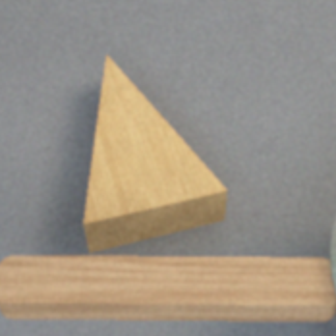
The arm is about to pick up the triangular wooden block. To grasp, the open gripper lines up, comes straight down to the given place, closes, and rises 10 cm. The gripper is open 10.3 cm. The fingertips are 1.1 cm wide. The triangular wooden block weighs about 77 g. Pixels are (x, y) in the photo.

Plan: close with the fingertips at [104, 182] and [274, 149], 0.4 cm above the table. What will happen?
A finger hits the triangular wooden block on the way in.
